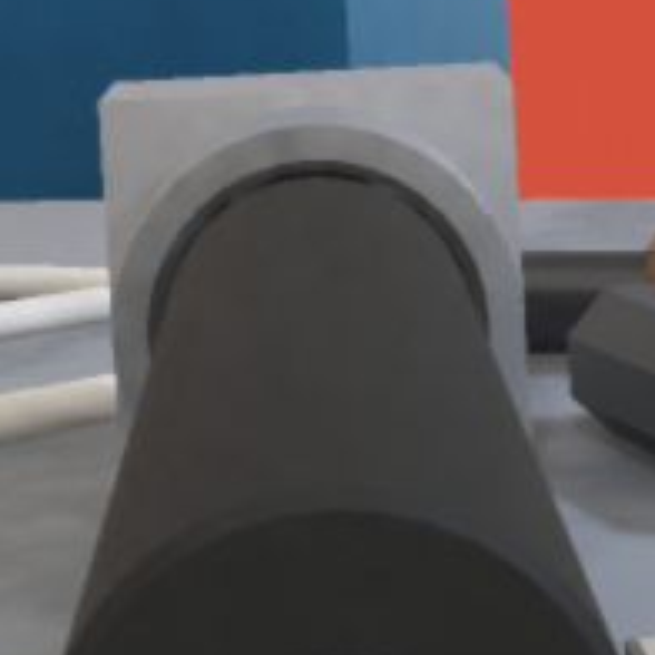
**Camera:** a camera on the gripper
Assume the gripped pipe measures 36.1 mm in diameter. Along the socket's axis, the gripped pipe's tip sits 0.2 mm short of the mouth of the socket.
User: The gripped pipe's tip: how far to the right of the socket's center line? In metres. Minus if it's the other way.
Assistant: 0.0000

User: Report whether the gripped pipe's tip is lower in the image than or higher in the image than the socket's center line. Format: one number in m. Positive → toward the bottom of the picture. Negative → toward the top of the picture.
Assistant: -0.0004

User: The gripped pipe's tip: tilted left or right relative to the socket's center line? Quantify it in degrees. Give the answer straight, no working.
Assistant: 0 degrees

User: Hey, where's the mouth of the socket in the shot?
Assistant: (318, 330)

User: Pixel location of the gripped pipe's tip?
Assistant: (318, 328)

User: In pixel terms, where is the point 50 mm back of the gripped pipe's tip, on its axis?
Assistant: (324, 430)

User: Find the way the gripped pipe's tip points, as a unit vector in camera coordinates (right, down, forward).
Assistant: [0.02, -0.02, 1.00]

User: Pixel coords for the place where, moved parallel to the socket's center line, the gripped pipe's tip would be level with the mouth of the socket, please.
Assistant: (318, 327)

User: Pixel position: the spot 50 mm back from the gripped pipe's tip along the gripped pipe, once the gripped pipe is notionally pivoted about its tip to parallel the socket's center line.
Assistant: (324, 430)

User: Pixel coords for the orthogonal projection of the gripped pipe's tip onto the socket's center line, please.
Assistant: (318, 331)
